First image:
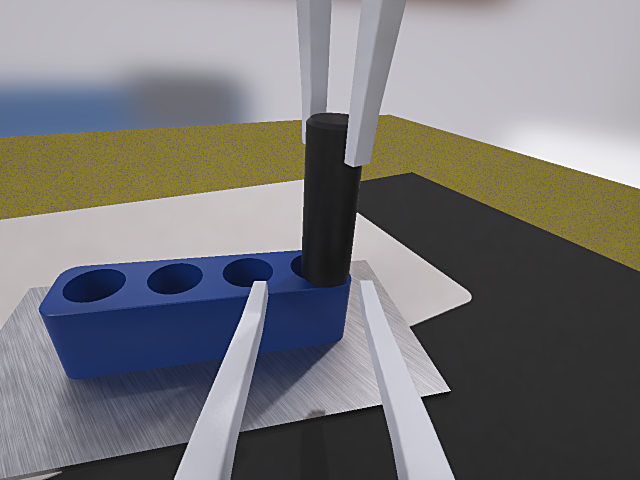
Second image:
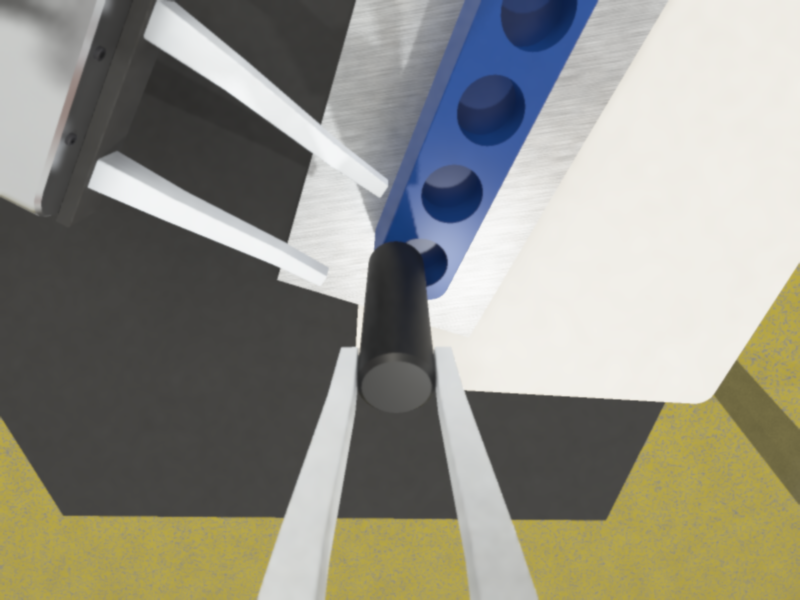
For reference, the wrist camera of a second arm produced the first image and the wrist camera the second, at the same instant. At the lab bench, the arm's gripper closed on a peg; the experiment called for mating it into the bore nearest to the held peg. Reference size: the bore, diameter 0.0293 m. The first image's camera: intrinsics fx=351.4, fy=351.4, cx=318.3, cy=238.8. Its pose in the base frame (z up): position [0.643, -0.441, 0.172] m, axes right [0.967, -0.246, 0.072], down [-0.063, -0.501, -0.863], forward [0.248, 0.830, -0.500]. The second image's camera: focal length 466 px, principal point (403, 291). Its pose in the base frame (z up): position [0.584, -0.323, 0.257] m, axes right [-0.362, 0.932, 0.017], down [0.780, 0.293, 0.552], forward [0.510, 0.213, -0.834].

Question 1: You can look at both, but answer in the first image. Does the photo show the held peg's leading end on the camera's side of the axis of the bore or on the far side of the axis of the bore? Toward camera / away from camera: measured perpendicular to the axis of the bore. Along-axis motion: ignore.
Camera's side
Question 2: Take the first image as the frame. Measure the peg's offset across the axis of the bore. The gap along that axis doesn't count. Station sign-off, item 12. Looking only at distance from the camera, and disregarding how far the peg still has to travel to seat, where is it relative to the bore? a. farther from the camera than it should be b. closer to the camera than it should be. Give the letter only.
b
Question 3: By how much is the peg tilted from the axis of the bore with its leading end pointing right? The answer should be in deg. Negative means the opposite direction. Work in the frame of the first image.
+1
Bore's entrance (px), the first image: (314, 266)
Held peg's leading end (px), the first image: (325, 274)
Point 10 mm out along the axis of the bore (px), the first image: (315, 252)
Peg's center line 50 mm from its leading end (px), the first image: (330, 196)
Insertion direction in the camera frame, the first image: [-0.07, 0.86, 0.50]
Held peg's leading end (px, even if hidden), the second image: (395, 264)
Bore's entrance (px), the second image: (419, 264)
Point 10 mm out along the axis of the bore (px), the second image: (420, 274)
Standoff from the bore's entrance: 2 mm
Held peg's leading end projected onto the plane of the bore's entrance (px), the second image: (395, 262)
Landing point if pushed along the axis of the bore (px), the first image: (324, 276)
